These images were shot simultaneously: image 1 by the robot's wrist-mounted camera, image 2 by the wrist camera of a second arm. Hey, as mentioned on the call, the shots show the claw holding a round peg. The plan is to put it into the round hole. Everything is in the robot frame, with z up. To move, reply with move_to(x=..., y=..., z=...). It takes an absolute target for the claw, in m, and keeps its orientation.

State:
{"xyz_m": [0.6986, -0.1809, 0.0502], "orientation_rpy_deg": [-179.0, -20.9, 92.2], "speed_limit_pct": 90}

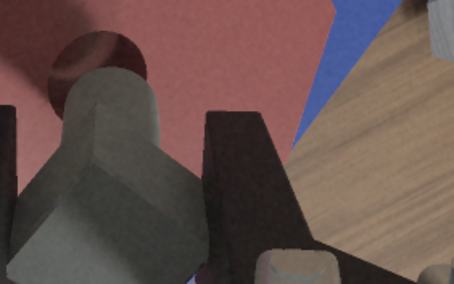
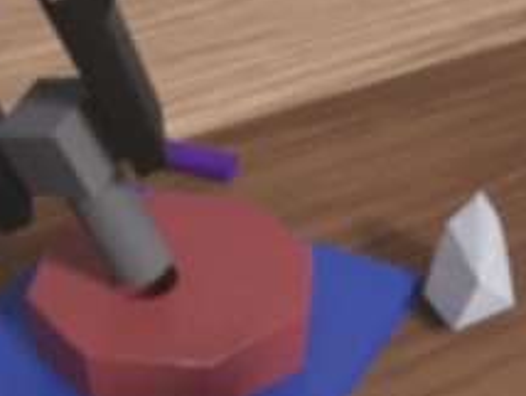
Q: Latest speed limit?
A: 90%

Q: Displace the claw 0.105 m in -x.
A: move_to(x=0.5936, y=-0.1809, z=0.0502)

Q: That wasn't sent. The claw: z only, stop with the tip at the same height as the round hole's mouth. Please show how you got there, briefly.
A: Now at [0.6986, -0.1809, 0.0502]
Move by [0.0000, 0.0000, -0.0053]
x: 0.6986 + 0.0000 = 0.6986
y: -0.1809 + 0.0000 = -0.1809
z: 0.0502 - 0.0053 = 0.0449
Answer: move_to(x=0.6986, y=-0.1809, z=0.0449)
